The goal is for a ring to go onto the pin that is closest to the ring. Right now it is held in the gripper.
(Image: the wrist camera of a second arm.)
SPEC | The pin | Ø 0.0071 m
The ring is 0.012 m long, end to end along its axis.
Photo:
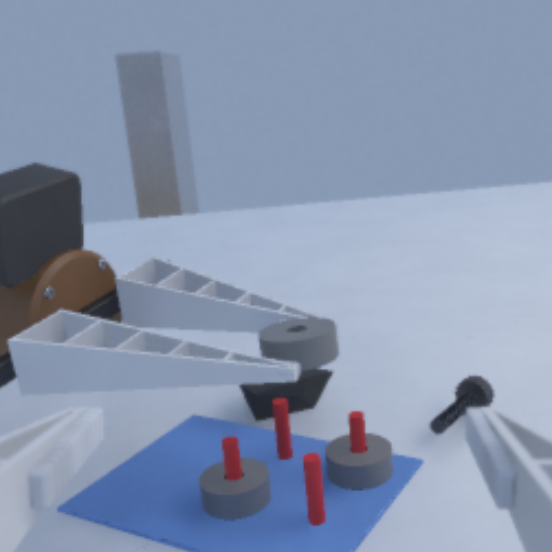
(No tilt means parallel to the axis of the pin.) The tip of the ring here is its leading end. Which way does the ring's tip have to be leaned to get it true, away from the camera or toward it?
Away
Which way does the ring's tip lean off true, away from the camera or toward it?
Toward
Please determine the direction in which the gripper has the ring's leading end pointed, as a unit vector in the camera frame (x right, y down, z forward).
[0.13, 0.96, 0.23]
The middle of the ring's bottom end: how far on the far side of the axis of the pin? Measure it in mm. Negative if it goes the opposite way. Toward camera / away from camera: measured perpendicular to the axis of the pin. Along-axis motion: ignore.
2.9
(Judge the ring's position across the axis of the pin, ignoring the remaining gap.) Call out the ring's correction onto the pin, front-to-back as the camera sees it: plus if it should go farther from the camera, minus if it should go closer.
-2.9 mm
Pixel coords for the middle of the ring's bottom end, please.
x=301, y=358
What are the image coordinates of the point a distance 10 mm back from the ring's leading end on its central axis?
x=297, y=334
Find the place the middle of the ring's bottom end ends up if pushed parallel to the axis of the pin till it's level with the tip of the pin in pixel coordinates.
x=309, y=453
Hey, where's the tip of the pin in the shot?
x=311, y=457
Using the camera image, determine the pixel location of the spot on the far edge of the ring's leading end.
x=300, y=346
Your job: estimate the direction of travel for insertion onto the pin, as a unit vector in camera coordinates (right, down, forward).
[0.07, 0.96, 0.28]
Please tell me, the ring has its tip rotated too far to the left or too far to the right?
Too far to the right.
